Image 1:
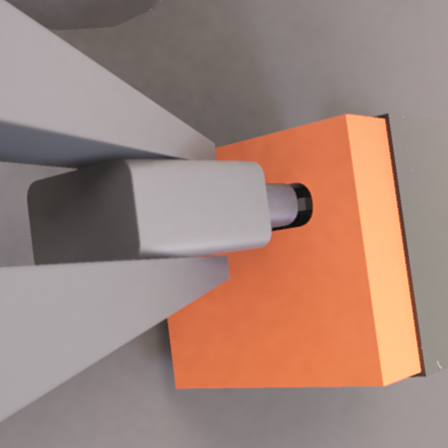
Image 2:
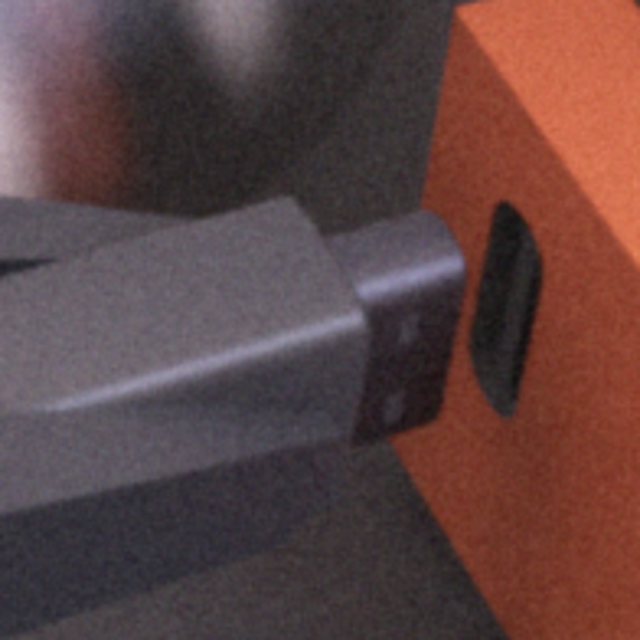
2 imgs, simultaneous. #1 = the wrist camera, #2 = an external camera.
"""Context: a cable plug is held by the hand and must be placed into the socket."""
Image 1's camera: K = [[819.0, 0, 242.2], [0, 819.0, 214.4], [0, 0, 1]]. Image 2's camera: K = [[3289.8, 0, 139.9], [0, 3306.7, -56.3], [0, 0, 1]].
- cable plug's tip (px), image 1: [252, 209]
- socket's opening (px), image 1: [266, 210]
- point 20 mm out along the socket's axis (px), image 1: [176, 213]
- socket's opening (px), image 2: [504, 311]
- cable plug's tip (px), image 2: [433, 317]
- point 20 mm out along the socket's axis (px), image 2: [220, 394]
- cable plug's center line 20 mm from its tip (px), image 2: [144, 404]
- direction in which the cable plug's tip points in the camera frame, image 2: [0.91, -0.23, 0.34]
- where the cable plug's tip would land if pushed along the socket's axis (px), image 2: [507, 295]
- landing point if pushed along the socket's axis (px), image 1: [274, 208]
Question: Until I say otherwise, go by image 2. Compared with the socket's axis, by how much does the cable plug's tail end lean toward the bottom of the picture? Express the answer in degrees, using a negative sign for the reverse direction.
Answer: 1
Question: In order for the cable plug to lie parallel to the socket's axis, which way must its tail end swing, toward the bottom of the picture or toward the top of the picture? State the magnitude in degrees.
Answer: up, 1°
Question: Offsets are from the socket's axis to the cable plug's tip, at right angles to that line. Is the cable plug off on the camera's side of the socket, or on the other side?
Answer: the camera's side
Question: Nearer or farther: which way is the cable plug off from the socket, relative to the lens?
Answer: Nearer
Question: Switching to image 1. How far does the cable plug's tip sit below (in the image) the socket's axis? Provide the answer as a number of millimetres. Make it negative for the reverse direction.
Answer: -0.2
